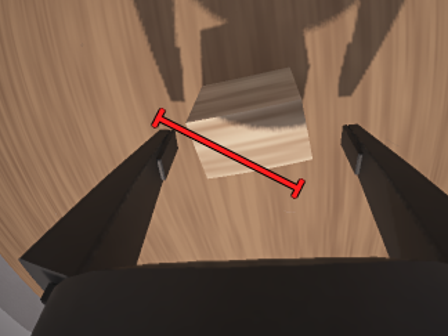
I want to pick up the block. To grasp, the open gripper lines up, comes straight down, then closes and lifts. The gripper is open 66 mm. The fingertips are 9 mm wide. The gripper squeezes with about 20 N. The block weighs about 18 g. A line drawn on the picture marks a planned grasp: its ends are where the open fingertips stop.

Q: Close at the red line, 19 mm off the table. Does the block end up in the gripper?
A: No
